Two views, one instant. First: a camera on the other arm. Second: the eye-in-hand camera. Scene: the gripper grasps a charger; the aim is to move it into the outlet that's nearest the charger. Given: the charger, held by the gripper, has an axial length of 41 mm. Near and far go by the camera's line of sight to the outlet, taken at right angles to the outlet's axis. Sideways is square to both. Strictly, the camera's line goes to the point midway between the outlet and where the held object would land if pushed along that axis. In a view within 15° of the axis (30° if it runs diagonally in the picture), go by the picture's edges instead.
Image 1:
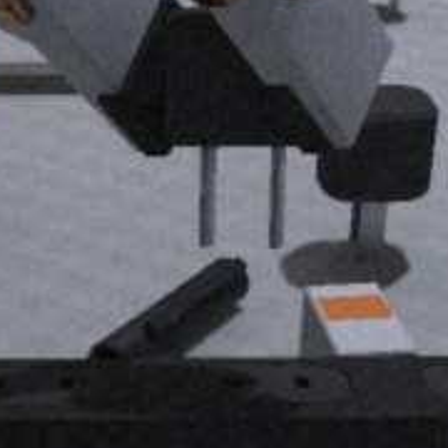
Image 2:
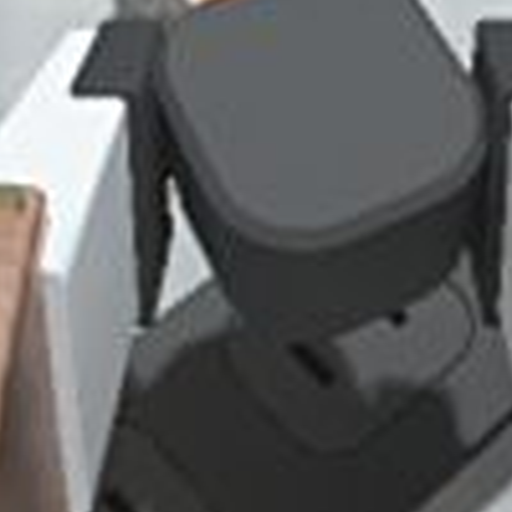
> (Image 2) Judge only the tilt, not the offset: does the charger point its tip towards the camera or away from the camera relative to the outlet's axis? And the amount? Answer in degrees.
towards, 4.5°

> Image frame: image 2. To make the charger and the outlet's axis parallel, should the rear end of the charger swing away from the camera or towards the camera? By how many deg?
towards, 4.5°

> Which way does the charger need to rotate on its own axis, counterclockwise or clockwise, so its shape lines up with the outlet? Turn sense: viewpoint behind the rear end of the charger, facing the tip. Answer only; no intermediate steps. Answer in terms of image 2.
counterclockwise

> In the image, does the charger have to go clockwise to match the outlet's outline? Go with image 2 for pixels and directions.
No.

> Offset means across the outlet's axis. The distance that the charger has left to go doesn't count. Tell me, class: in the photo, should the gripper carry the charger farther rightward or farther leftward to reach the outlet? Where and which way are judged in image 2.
It should carry it farther rightward.

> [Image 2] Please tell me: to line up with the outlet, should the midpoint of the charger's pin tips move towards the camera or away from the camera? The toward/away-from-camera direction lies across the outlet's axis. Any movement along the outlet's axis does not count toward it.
away

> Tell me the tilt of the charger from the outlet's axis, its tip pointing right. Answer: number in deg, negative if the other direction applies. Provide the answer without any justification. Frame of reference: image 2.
+7.8

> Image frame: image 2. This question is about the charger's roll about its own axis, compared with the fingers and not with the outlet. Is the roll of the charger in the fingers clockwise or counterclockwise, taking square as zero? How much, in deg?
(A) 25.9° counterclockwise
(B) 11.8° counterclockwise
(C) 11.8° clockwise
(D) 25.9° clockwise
A
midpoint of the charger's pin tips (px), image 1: x=241, y=247
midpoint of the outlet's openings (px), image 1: x=268, y=382
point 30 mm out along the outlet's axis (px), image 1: x=274, y=219
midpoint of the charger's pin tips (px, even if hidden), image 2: x=318, y=282
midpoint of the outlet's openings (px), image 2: x=349, y=333
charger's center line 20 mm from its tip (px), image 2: x=318, y=198
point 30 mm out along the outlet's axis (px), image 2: x=382, y=260
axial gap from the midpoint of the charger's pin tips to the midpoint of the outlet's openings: 24.3 mm
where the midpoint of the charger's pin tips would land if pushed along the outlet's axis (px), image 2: x=300, y=339
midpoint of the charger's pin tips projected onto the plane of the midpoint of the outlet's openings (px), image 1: x=237, y=377

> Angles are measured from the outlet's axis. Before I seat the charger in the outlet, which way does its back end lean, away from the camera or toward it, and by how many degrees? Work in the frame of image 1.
Away from the camera, by 8.9 degrees.

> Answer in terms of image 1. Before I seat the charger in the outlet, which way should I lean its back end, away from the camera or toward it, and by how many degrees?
Toward the camera, by 8.9 degrees.
